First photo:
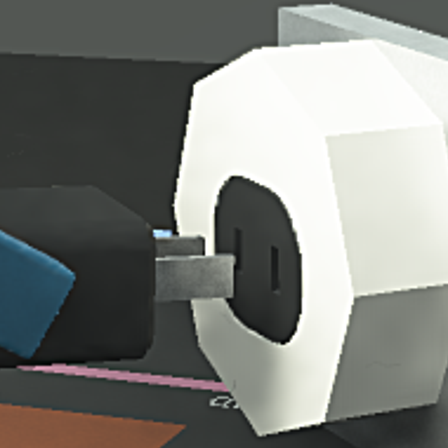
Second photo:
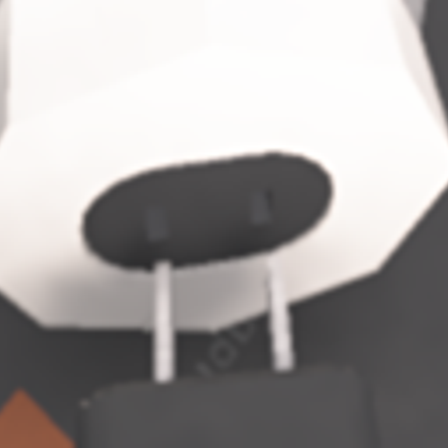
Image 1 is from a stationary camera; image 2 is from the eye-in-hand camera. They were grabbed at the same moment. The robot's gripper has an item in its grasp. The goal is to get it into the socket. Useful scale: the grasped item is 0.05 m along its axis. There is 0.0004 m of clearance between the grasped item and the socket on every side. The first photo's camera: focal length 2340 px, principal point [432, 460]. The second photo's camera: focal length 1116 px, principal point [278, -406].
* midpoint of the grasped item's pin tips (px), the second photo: [218, 271]
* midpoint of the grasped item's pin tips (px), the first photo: [218, 265]
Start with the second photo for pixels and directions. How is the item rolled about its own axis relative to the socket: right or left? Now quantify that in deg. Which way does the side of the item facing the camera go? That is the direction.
0°
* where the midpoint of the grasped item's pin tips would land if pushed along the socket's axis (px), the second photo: [212, 214]
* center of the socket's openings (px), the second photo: [209, 215]
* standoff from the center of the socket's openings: 6.6 mm
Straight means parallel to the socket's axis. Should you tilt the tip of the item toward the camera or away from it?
toward
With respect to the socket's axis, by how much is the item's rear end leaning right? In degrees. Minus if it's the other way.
-4
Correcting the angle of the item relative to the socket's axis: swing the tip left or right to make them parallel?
left
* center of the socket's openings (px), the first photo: [256, 260]
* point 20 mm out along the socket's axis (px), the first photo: [136, 275]
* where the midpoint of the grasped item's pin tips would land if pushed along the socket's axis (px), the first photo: [257, 260]
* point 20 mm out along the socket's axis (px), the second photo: [232, 405]
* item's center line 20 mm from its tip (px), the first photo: [92, 271]
